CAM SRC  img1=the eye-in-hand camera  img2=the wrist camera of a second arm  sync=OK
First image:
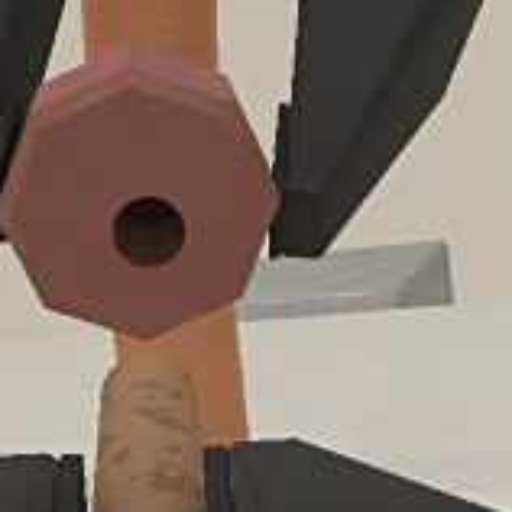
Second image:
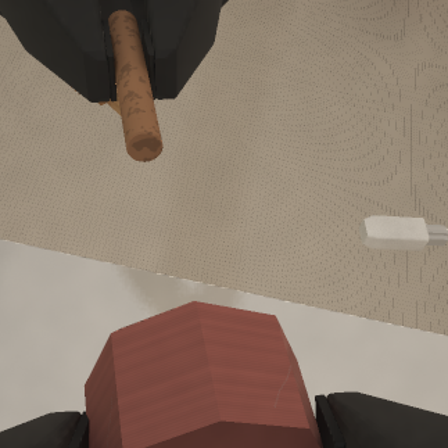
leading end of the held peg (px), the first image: (148, 394)
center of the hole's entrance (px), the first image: (148, 232)
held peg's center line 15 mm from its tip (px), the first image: (148, 466)
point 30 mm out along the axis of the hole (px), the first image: (148, 310)
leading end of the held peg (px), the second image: (144, 147)
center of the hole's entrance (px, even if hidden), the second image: (185, 373)
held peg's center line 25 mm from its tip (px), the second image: (133, 84)
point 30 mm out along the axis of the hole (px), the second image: (162, 247)
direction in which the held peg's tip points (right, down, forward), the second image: [0.20, 0.77, -0.60]
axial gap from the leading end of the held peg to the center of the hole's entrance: 59.1 mm
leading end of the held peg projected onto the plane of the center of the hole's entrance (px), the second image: (184, 366)
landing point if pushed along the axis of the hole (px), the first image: (148, 216)
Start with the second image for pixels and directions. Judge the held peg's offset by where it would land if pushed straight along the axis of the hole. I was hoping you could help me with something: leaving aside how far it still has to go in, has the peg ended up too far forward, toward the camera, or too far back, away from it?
forward
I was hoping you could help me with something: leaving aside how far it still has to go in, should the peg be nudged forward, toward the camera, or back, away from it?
back
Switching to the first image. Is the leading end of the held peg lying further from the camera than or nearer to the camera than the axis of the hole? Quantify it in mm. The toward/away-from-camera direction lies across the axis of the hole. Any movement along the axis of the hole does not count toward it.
2.0 mm nearer
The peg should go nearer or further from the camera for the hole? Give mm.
Further, 2.0 mm.
